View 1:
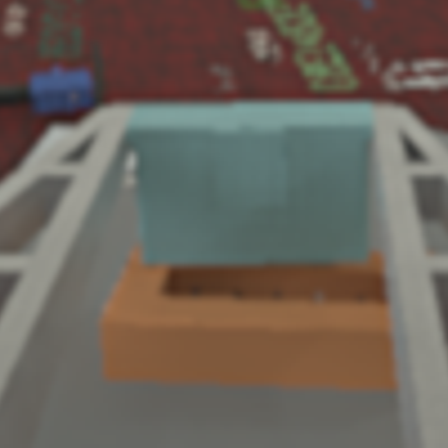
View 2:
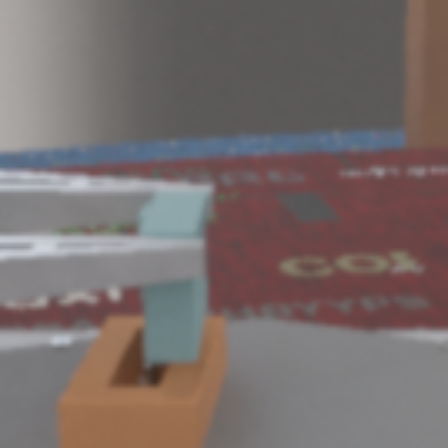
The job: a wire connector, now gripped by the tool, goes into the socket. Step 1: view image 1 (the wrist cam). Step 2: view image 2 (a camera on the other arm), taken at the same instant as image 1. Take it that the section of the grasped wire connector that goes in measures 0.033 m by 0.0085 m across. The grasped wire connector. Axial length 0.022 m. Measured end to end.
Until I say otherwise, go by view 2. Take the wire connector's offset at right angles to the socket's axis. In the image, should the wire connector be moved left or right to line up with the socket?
Left
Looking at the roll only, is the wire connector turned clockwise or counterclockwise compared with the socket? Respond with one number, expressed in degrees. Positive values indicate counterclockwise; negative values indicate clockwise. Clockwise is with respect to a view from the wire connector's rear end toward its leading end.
+3
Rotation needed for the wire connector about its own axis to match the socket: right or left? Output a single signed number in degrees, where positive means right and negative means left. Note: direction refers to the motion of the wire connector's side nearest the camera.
-3
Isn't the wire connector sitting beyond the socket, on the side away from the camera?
Yes
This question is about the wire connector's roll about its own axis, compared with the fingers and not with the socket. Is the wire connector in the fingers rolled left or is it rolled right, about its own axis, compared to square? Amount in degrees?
Left, 1°
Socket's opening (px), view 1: [277, 284]
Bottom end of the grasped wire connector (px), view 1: [257, 251]
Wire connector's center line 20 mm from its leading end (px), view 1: [251, 125]
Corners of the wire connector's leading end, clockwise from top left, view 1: [150, 239], [367, 236], [369, 263], [141, 266]
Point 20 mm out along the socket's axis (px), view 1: [274, 157]
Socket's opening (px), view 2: [147, 355]
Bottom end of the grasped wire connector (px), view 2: [177, 334]
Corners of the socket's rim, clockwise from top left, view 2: [136, 327], [185, 326], [159, 388], [105, 388]
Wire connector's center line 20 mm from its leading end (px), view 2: [175, 219]
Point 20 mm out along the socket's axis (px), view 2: [143, 240]
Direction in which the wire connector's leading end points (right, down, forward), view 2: [-0.04, 0.92, 0.39]
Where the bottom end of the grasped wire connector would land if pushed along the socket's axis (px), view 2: [178, 349]
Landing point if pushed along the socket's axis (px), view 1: [257, 267]
